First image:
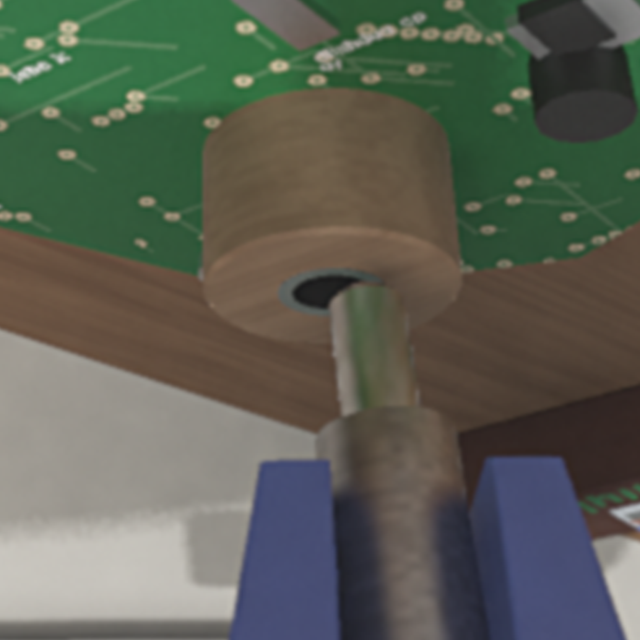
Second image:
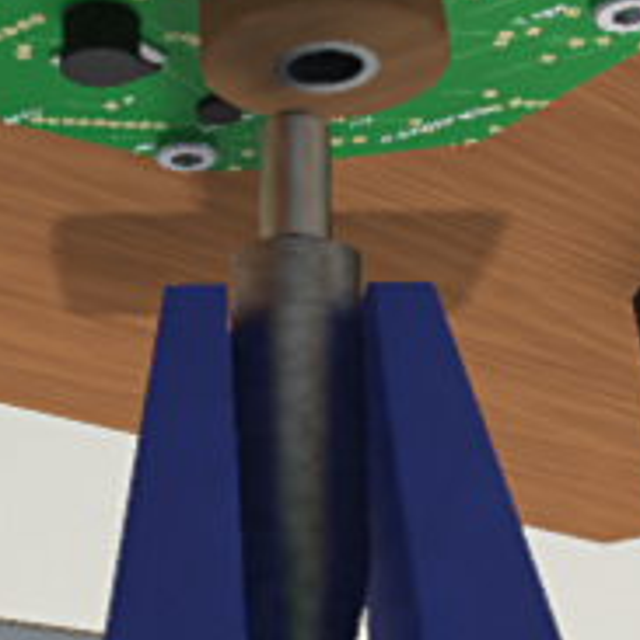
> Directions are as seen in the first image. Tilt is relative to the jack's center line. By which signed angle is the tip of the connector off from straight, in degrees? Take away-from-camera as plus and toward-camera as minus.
+4°
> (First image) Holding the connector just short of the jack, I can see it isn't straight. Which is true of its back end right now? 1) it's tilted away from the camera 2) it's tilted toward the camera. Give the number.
2
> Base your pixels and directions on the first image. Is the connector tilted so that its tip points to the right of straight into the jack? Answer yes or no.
no
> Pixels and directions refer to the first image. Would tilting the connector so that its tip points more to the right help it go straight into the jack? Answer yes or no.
yes
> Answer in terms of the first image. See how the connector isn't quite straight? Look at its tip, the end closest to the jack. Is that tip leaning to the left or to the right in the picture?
Left
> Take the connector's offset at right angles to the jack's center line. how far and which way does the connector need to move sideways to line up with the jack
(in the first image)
2.5 mm left
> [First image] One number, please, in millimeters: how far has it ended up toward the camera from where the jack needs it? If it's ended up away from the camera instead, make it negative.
+4.1 mm
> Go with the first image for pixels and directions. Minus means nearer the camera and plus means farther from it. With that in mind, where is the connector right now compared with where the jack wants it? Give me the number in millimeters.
-4.1 mm
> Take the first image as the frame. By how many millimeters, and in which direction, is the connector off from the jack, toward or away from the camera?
4.1 mm toward the camera
